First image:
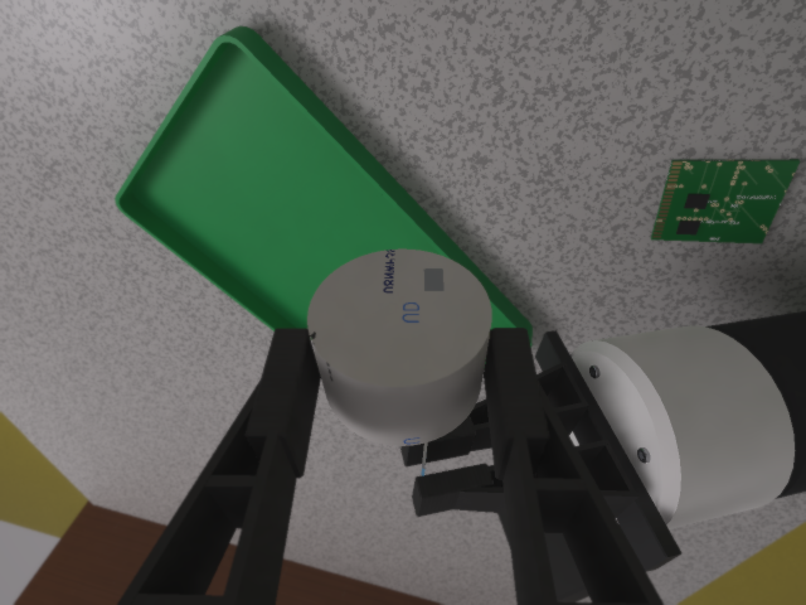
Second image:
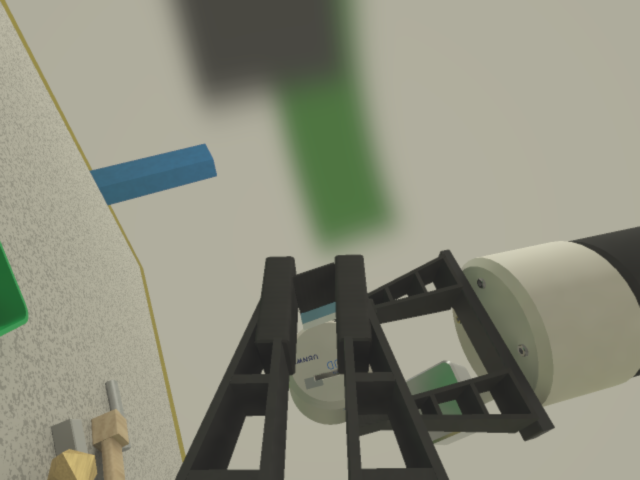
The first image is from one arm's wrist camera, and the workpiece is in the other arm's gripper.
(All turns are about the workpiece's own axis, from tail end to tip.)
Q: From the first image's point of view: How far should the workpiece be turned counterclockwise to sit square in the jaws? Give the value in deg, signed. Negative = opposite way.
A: 20

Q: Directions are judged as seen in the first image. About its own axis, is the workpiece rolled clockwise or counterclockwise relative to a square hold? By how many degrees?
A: clockwise, 20°

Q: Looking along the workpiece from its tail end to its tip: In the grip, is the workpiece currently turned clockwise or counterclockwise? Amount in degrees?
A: counterclockwise, 20°

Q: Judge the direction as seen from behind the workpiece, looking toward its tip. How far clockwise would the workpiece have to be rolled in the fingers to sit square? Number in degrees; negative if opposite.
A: 20
